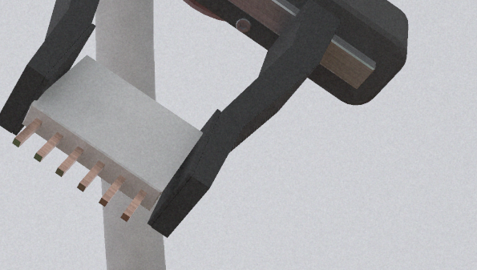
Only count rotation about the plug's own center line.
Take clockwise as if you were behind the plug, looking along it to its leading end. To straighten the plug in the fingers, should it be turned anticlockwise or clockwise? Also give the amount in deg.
4 deg anticlockwise
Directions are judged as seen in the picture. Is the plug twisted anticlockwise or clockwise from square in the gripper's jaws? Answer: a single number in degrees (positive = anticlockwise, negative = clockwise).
4
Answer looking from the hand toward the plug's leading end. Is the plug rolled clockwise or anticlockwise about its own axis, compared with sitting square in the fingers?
Clockwise
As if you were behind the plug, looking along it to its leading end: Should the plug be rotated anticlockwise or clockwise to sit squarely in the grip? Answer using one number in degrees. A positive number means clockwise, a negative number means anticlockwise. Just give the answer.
-4
